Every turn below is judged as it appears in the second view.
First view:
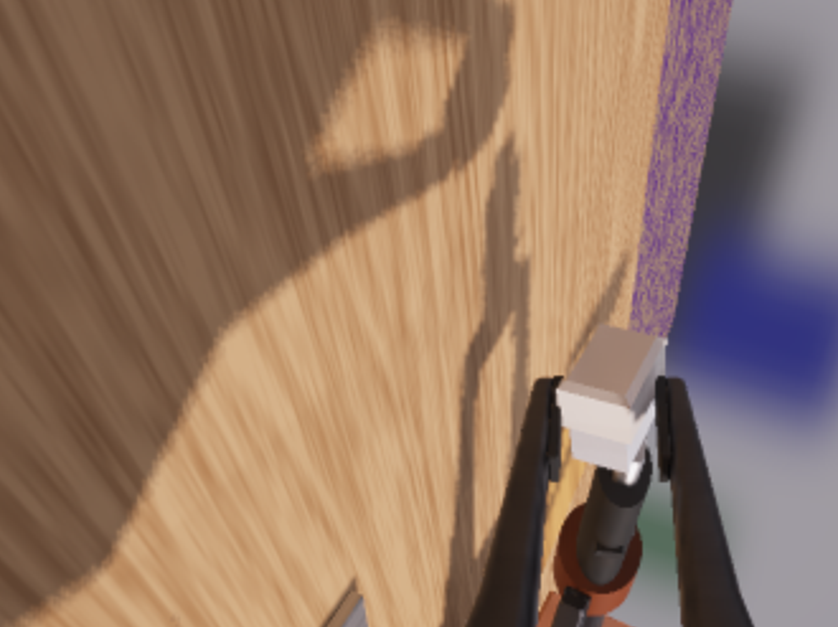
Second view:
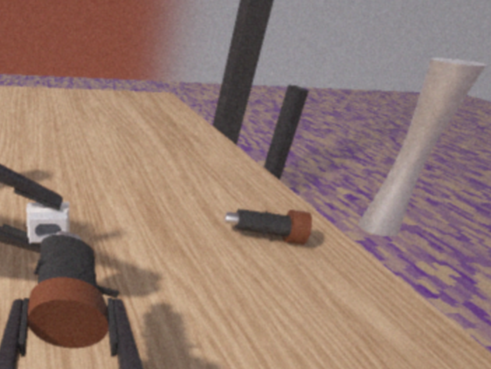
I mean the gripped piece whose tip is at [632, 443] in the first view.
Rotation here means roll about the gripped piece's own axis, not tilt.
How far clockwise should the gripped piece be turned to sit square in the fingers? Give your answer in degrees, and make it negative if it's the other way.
-19
